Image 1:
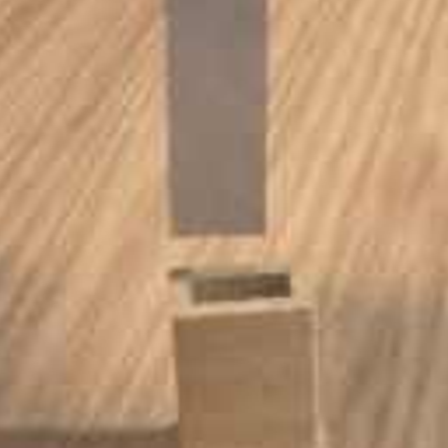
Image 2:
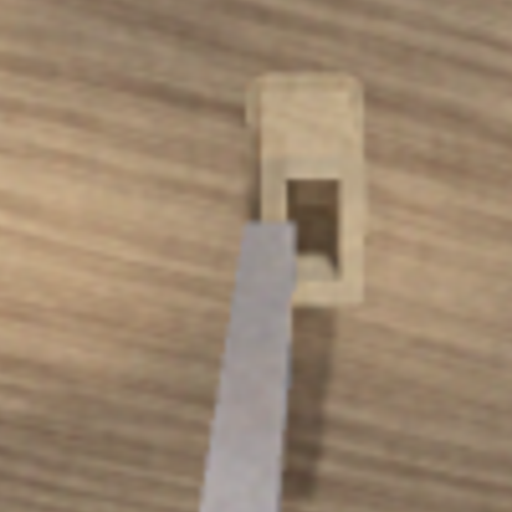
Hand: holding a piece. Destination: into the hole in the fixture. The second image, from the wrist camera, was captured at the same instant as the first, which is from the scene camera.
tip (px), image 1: (217, 227)
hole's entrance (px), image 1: (241, 287)
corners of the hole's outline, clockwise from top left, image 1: (190, 278), (288, 271), (293, 296), (192, 304)
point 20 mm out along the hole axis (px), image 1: (236, 184)
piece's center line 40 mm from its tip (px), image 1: (216, 3)
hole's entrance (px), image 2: (313, 231)
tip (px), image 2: (268, 274)
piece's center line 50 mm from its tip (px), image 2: (252, 430)
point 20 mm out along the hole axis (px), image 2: (319, 286)
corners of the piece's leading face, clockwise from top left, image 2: (244, 221), (295, 223), (291, 325), (242, 323)
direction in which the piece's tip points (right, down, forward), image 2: [0.03, -0.56, 0.83]
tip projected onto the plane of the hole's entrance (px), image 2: (267, 252)
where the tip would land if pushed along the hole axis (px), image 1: (220, 267)

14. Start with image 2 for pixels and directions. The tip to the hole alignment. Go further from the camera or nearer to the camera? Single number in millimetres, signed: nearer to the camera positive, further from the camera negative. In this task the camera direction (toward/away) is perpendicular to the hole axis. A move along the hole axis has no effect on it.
2.9

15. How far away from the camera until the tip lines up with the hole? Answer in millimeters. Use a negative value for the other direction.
-2.9

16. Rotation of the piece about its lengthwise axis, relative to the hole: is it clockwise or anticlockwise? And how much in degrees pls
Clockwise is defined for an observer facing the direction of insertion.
clockwise, 3°

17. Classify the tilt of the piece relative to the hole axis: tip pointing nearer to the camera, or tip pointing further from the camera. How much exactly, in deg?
further, 3°

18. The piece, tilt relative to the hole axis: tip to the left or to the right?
right

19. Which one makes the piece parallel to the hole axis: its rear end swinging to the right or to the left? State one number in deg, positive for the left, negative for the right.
-3
